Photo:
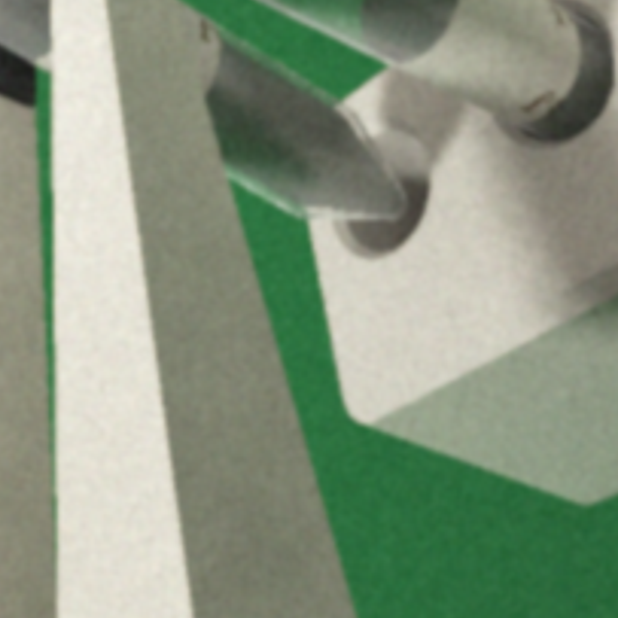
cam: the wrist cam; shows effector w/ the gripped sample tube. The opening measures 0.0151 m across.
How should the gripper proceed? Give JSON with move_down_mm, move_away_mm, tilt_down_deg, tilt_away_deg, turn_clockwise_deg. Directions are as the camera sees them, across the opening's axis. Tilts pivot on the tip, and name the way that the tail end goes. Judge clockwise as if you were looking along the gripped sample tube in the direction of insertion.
{"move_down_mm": -1.2, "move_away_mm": 4.5, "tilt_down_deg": 6, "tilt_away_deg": 0, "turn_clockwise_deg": 0}
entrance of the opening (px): (377, 186)
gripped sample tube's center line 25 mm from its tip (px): (241, 111)
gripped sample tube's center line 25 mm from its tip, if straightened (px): (233, 133)
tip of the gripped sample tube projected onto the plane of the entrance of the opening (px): (398, 206)
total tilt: 6°
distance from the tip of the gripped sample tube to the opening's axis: 5 mm
